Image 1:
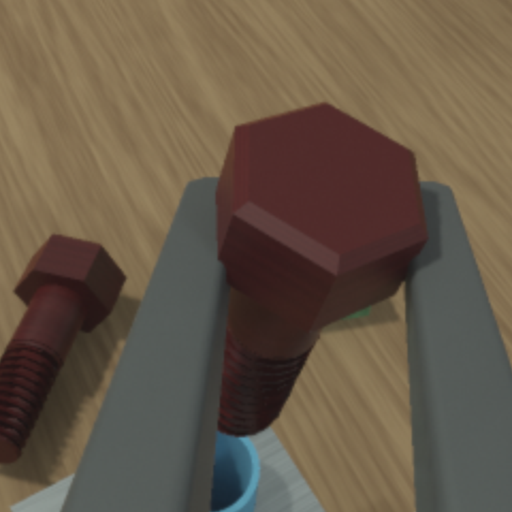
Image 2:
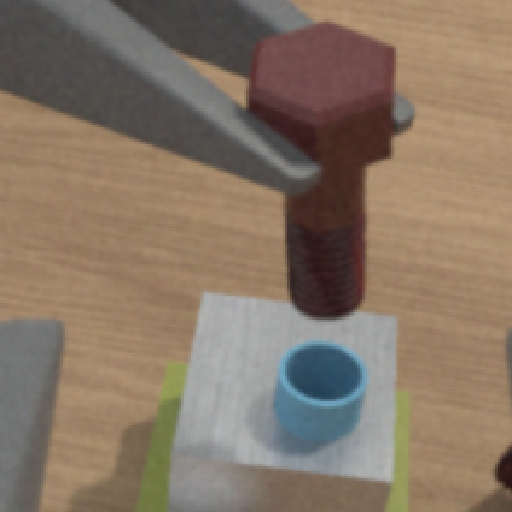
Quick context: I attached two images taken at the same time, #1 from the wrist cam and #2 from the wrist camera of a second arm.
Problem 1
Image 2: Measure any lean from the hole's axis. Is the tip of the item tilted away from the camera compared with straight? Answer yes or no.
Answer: yes
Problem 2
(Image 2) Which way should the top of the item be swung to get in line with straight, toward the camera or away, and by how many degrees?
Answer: Away from the camera, 7°
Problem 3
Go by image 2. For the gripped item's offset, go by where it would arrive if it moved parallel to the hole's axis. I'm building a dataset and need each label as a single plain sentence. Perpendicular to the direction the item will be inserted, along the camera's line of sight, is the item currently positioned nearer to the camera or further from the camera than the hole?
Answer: It is positioned nearer to the camera.
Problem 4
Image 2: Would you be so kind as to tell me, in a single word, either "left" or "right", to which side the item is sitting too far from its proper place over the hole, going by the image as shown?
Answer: left
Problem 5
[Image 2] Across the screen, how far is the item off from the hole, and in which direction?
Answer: 2.0 mm to the left
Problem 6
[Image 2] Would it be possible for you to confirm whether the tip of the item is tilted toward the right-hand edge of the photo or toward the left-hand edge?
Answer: It is tilted toward the right-hand edge.
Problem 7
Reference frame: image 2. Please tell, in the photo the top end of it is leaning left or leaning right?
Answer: left
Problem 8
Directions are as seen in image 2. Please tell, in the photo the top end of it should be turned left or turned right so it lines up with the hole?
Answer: right
